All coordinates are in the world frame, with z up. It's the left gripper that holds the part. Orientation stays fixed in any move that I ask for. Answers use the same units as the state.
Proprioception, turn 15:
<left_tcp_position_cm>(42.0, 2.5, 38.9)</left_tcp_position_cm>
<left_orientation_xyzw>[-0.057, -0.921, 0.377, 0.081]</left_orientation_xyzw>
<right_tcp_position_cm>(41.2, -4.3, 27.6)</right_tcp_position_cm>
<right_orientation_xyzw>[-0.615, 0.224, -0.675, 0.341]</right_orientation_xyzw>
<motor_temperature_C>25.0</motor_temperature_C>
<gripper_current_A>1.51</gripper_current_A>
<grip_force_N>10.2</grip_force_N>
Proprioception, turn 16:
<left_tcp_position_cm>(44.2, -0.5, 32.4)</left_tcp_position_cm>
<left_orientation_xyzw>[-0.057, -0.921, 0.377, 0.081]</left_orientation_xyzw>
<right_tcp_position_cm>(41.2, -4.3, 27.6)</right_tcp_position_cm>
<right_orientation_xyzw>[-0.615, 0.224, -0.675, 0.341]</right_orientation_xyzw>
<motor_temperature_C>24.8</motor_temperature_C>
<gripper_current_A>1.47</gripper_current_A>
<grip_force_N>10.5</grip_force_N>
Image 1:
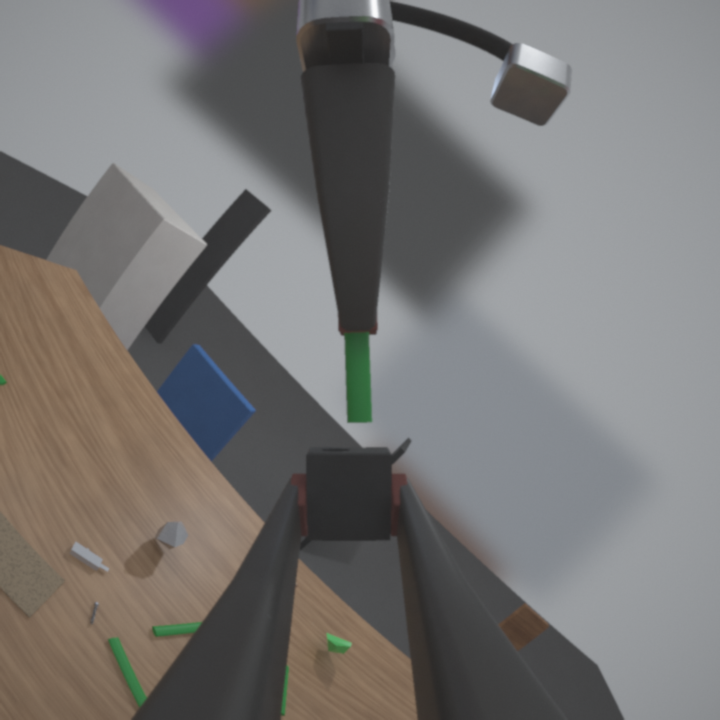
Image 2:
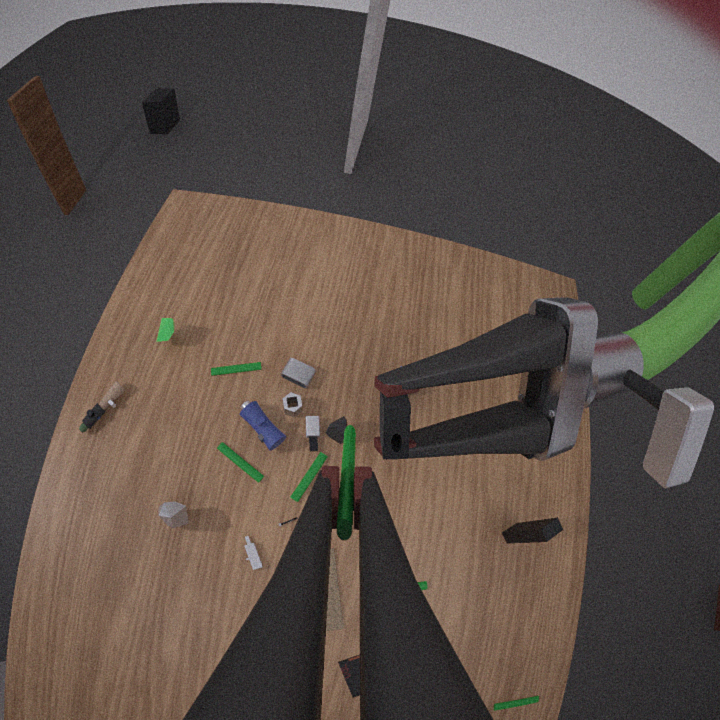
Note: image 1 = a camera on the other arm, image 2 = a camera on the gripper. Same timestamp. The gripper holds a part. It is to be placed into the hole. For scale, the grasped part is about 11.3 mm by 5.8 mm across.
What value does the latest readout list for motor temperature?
24.8 C
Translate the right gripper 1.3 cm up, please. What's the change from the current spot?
(0.0, 0.0, 1.3)
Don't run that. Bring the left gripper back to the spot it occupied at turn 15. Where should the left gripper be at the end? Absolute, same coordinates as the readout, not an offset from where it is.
(42.0, 2.5, 38.9)
